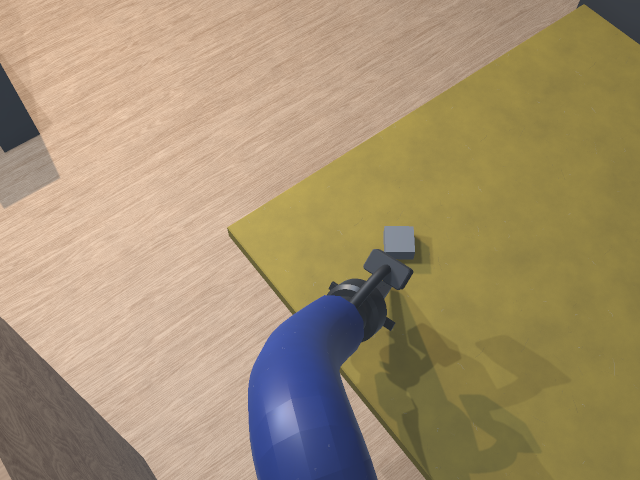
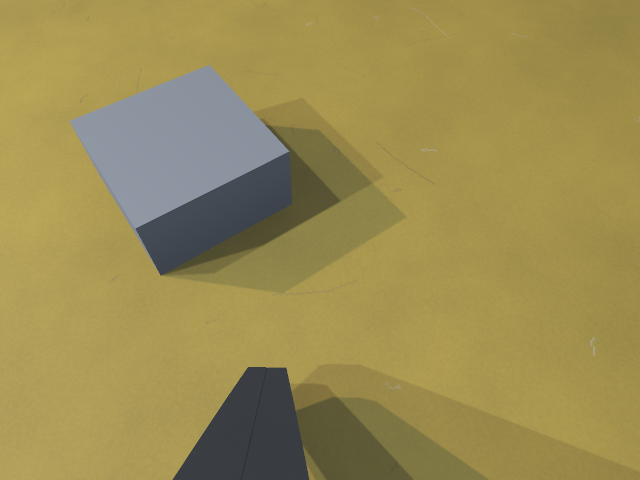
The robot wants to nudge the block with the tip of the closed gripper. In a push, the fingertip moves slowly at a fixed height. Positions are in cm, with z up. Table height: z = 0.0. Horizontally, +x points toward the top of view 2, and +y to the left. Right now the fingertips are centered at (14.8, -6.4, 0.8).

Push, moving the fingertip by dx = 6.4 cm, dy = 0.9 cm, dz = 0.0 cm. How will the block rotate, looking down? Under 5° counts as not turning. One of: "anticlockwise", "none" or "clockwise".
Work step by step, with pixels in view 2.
The push goes from (268, 385) to (249, 167).
In view 2, it goes mostly up.
The center of mass is at (186, 164). Projected to the push's height, it's at (188, 171).
The push's line passes right of the center of mass.
Pushing up, right of the center of mass, turns it counterclockwise.
Answer: anticlockwise

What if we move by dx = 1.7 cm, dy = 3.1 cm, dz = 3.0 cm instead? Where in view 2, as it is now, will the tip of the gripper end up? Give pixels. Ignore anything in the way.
(98, 245)
